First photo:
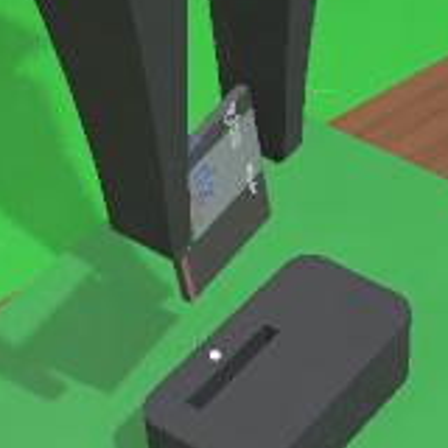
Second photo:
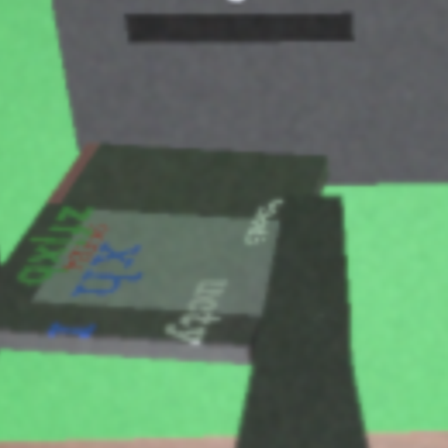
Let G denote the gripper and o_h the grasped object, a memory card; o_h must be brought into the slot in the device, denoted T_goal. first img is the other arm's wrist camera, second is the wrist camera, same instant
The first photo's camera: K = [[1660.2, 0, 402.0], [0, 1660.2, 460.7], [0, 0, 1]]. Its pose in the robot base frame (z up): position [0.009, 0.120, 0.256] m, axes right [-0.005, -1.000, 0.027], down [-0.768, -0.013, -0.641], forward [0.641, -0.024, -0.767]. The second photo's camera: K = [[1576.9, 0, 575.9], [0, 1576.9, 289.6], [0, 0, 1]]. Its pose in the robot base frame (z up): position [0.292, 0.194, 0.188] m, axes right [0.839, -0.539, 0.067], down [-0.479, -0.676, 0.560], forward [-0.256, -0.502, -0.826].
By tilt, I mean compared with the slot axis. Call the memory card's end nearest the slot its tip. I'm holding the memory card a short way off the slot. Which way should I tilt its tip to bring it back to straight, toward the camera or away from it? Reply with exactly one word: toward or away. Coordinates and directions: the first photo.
toward

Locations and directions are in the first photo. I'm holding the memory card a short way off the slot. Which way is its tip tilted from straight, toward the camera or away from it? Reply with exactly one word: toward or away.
away

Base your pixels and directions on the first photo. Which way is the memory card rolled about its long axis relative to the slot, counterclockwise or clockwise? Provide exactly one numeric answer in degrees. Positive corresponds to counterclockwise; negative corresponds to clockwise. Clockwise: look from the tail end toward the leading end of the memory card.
0.0
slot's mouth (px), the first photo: [233, 366]
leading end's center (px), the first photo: [227, 257]
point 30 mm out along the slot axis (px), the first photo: [225, 251]
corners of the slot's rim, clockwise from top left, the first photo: [185, 402], [265, 323], [280, 331], [199, 410]
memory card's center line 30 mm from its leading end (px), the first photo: [201, 138]
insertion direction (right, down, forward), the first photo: [-0.03, 0.64, 0.77]
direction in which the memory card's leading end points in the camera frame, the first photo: [0.05, 0.55, 0.83]
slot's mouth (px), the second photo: [240, 28]
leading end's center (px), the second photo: [209, 157]
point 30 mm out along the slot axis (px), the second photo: [207, 157]
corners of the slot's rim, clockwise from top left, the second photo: [124, 14], [352, 12], [354, 41], [128, 43]
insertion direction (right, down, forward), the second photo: [-0.07, -0.56, 0.83]
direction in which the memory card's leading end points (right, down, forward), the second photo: [0.07, -0.55, 0.83]
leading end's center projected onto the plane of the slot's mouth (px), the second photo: [240, 32]
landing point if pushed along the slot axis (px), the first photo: [235, 367]
